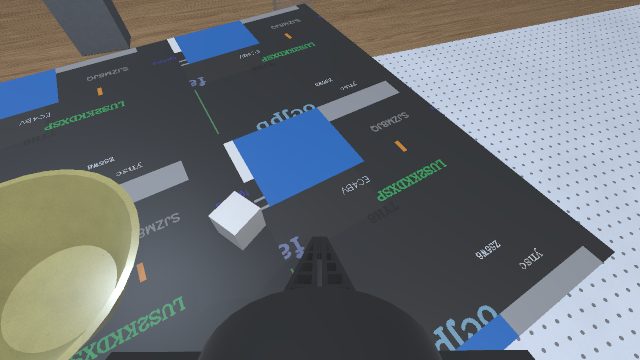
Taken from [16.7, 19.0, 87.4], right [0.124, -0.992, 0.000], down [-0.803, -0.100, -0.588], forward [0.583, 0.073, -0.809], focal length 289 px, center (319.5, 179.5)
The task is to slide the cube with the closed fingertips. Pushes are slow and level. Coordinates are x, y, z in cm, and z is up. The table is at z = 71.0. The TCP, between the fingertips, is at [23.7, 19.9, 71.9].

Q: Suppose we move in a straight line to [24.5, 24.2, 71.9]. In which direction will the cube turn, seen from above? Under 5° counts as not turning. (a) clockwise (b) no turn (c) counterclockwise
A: c
